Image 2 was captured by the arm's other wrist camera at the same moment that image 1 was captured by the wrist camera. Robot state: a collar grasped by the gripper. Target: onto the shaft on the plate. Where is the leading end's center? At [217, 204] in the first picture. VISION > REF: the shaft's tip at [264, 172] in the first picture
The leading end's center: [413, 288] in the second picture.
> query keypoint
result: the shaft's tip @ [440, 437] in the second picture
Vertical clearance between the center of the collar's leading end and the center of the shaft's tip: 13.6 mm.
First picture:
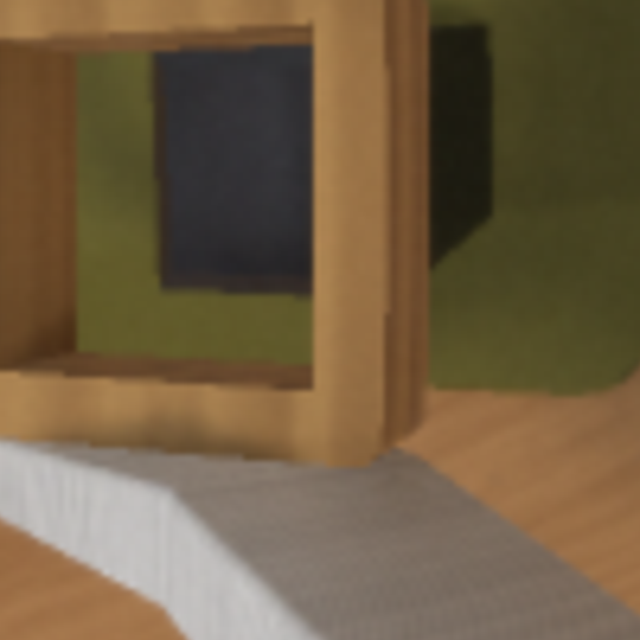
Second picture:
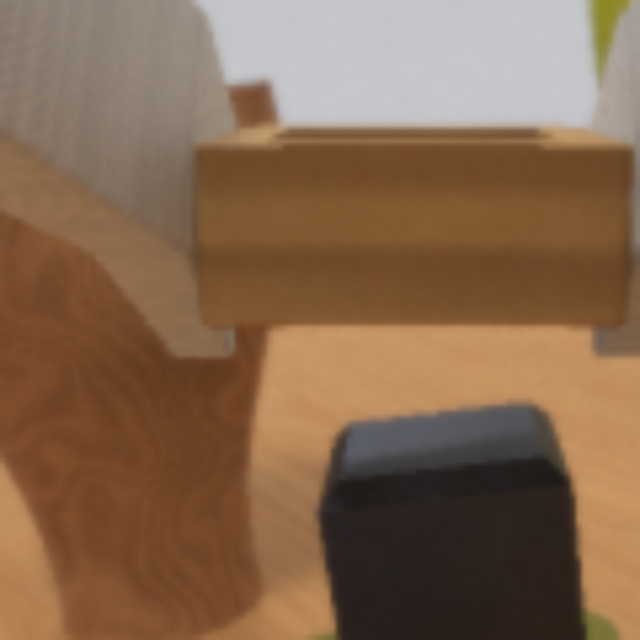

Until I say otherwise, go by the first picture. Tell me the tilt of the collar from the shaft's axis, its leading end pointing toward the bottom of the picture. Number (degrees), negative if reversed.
7

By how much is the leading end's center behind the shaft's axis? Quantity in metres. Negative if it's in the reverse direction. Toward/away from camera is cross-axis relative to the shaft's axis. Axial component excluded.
-0.0005

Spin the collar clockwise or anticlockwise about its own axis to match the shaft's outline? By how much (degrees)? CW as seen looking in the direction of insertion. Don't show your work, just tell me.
1° clockwise
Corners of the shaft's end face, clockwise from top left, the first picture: [163, 69], [361, 64], [366, 279], [171, 271]
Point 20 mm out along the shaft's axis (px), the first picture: [174, 205]
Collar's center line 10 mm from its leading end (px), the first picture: [166, 206]
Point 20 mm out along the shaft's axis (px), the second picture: [413, 212]
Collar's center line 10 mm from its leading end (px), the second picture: [413, 171]
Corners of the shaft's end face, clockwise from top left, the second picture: [350, 422], [528, 401], [544, 455], [339, 479]
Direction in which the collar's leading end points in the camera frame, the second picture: [0.00, 0.95, 0.32]
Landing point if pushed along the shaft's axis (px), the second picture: [432, 441]
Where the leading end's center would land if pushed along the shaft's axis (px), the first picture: [274, 181]

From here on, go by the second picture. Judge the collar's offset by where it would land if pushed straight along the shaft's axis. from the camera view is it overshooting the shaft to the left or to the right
to the left

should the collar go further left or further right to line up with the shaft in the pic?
further right
